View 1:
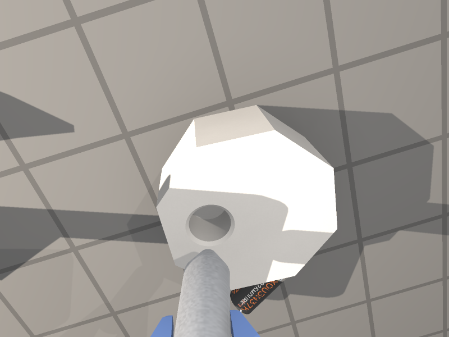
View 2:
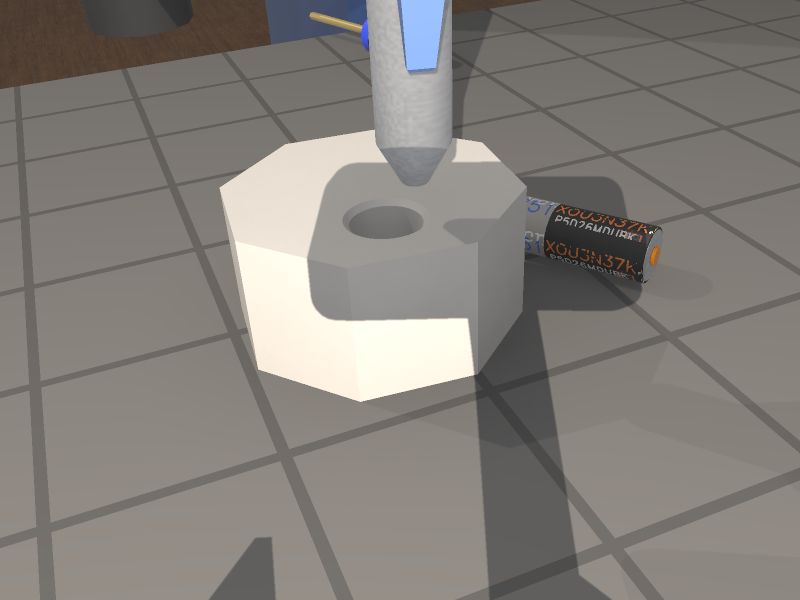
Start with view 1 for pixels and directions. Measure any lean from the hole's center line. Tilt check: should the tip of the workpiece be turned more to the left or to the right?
left

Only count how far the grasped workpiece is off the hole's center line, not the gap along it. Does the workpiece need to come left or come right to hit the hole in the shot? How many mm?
Right, 2 mm

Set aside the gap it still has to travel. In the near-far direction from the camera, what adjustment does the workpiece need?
Move it nearer the camera.
